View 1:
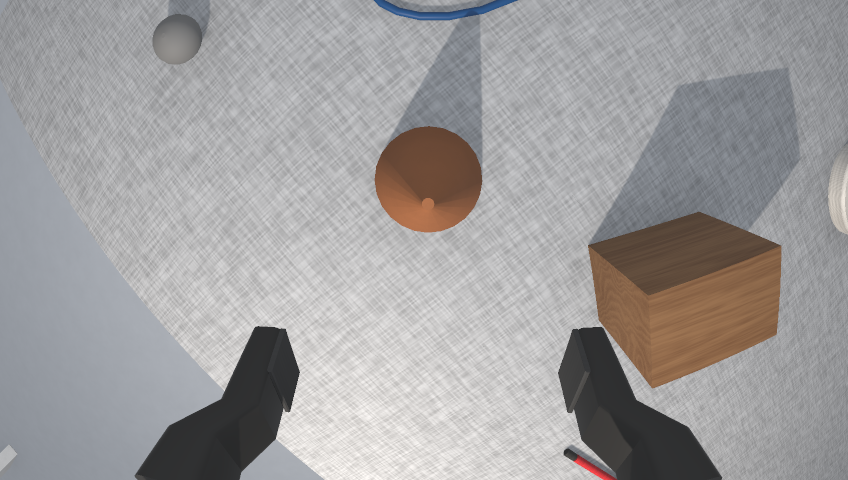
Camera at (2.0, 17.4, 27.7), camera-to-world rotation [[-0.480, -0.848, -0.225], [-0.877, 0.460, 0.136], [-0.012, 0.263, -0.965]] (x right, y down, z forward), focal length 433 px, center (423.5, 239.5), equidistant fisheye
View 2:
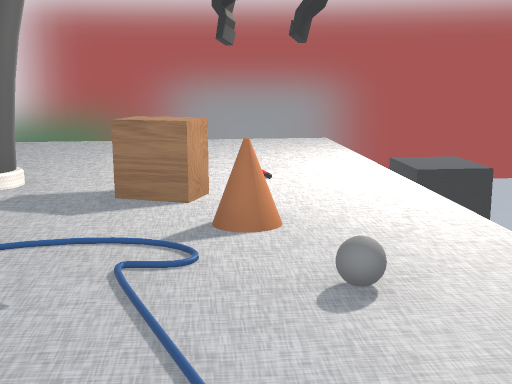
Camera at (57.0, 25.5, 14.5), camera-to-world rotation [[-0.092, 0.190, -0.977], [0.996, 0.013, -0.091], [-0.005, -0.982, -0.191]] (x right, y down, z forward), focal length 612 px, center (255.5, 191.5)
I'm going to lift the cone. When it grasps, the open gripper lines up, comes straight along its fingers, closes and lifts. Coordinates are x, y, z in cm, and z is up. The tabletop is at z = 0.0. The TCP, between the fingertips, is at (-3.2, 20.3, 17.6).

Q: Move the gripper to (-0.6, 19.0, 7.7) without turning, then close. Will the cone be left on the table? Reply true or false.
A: false

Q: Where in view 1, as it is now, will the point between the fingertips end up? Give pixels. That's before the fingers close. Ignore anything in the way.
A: (427, 190)

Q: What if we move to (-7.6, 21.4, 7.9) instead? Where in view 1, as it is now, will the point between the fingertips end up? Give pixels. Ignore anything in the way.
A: (450, 334)

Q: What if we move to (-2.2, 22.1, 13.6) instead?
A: (368, 297)

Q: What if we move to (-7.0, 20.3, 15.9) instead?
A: (482, 413)

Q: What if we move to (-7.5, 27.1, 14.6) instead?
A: (333, 461)

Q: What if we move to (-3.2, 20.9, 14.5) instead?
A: (413, 316)

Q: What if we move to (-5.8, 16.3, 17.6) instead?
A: (594, 362)
